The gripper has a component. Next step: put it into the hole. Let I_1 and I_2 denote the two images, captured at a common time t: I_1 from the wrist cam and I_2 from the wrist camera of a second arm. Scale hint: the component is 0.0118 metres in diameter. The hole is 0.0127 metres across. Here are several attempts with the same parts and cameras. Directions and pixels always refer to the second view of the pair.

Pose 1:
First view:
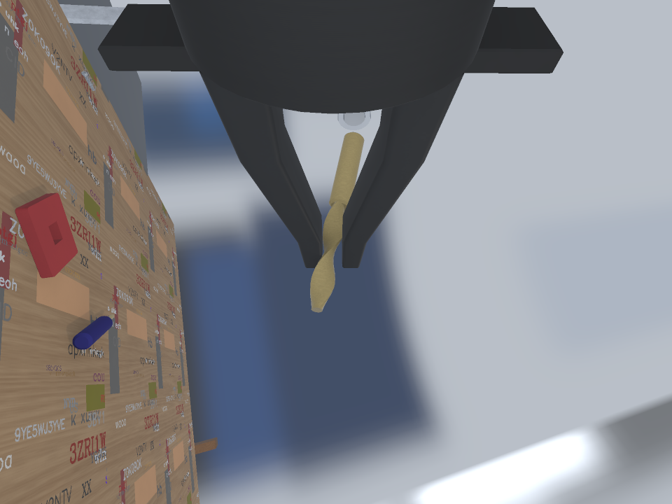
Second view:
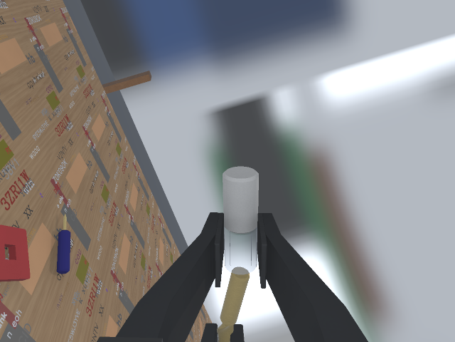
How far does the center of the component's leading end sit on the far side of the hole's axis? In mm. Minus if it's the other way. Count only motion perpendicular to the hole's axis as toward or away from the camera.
5.1
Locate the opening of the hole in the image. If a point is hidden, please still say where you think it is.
x=240, y=263

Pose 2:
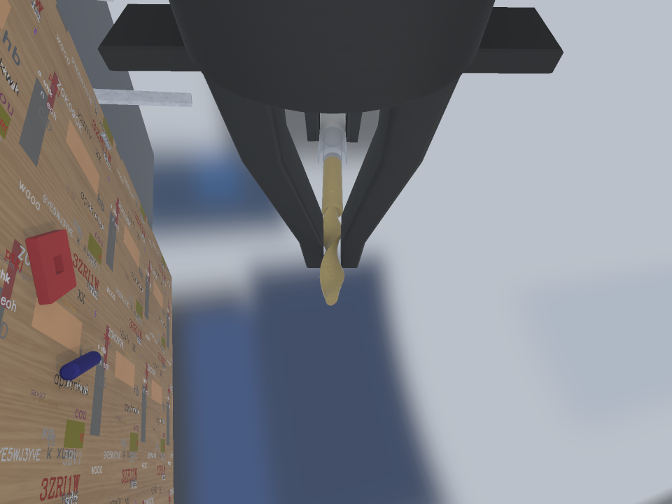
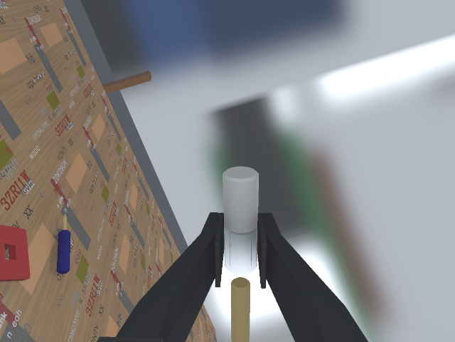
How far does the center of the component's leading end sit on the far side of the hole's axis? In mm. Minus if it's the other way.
-4.9
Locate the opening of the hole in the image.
x=240, y=263

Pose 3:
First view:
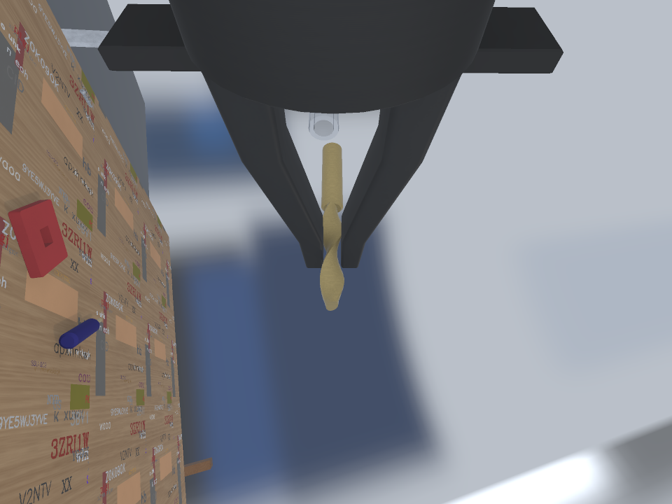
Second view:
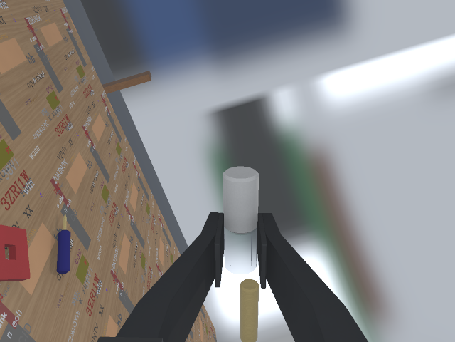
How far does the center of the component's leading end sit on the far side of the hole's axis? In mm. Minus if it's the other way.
1.5
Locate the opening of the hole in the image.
x=240, y=263

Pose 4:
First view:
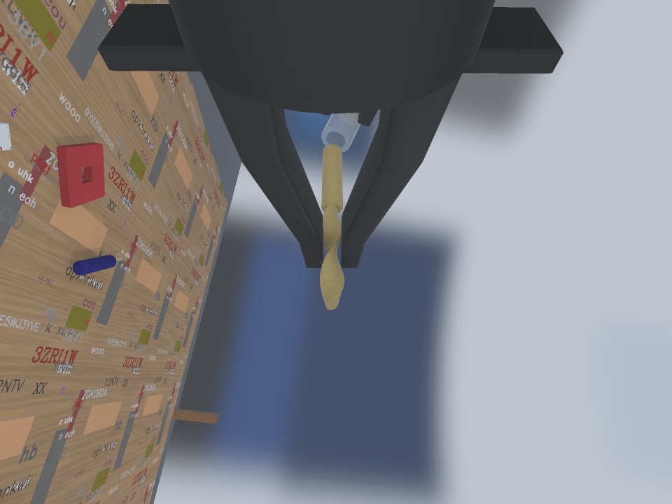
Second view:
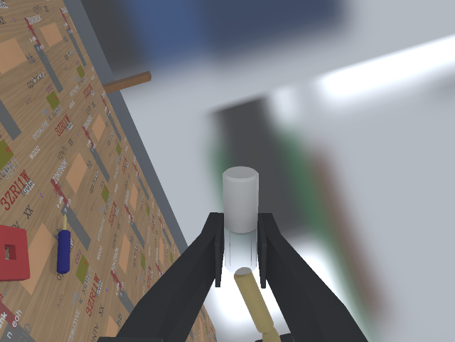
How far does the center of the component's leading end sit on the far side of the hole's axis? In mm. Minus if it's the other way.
1.7
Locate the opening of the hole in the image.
x=240, y=263

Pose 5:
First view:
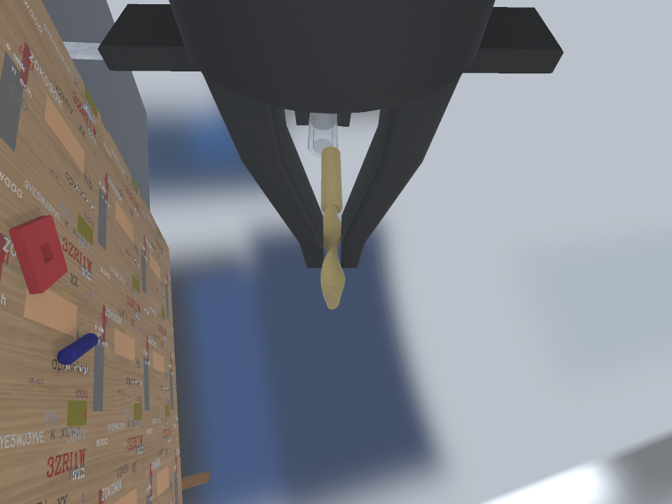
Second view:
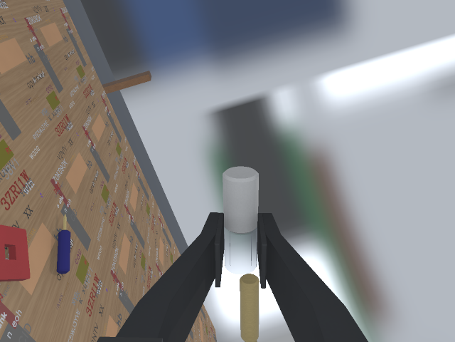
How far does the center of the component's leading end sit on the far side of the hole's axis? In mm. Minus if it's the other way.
-2.6
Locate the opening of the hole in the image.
x=240, y=263
